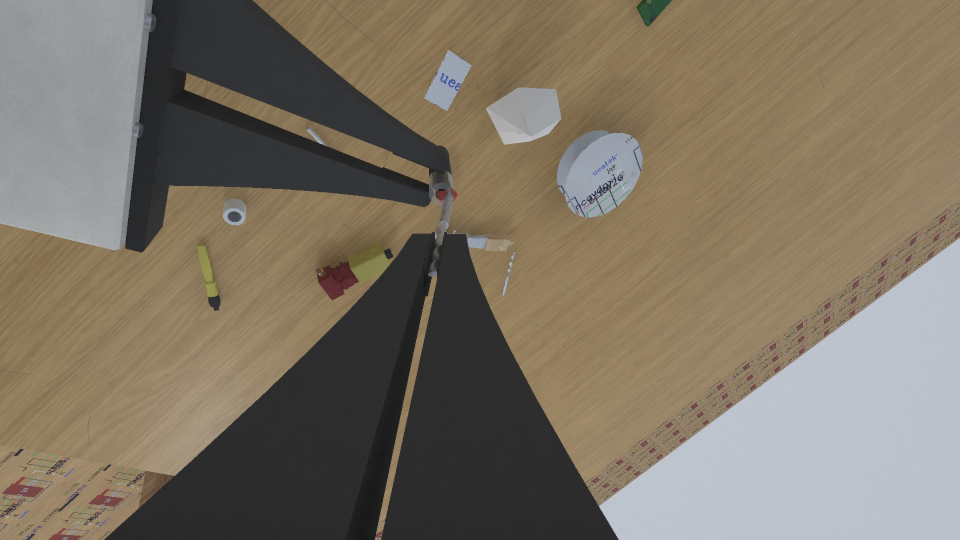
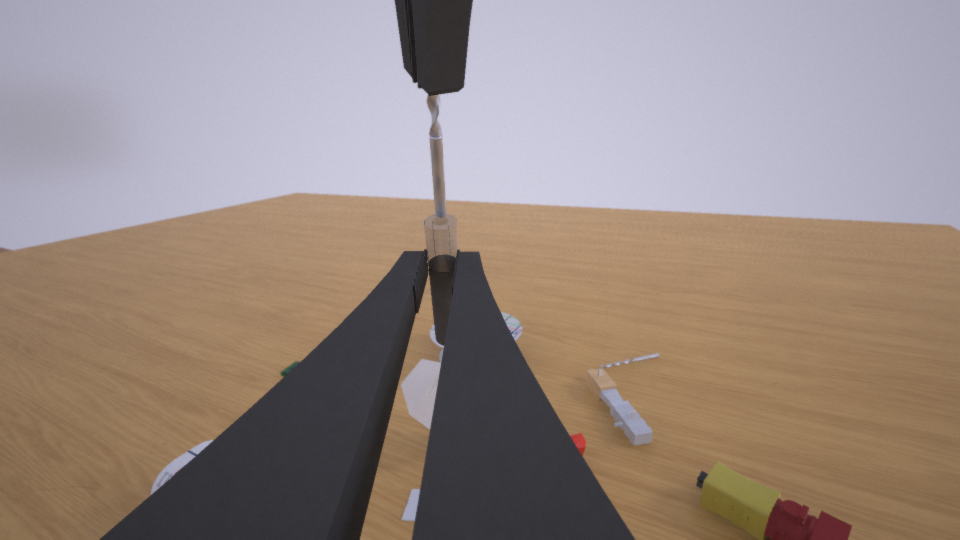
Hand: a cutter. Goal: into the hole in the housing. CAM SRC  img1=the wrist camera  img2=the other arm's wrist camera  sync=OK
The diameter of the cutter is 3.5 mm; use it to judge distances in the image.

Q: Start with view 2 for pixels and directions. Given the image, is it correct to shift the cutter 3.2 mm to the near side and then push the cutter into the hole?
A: Not yet. Tilt the cutter's rear end 7° to the far side, pivoting on its leading end. Then make that move, and slide it straight in.
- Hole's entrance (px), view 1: (441, 194)
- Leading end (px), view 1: (449, 197)
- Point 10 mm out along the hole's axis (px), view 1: (442, 204)
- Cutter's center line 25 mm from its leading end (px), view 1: (443, 224)
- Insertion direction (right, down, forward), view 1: [-0.10, -0.54, 0.84]
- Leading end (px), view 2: (440, 215)
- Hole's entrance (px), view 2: (440, 221)
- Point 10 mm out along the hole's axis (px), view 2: (438, 191)
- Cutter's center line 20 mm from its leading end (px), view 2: (437, 156)
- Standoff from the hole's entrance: 0.3 mm
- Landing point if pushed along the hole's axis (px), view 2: (440, 215)
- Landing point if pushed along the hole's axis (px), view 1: (449, 197)
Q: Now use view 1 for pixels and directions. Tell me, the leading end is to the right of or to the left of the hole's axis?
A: Right
